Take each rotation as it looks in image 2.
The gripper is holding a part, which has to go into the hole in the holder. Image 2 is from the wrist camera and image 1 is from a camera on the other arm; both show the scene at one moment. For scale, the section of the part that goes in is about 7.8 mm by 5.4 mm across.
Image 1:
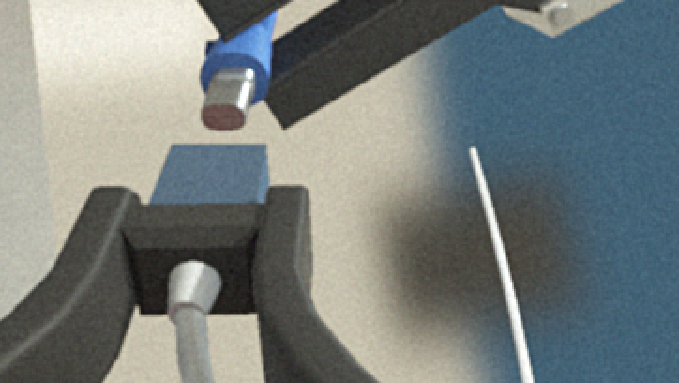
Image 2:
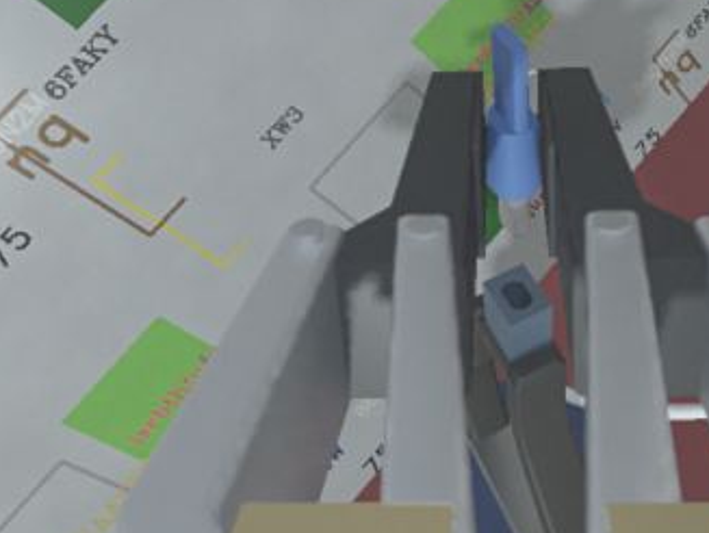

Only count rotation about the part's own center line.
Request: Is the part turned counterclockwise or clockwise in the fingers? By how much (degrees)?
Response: 28° counterclockwise
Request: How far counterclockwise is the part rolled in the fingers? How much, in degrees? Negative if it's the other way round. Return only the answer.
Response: 28
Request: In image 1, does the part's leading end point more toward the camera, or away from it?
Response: toward
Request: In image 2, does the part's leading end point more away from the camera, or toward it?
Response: away
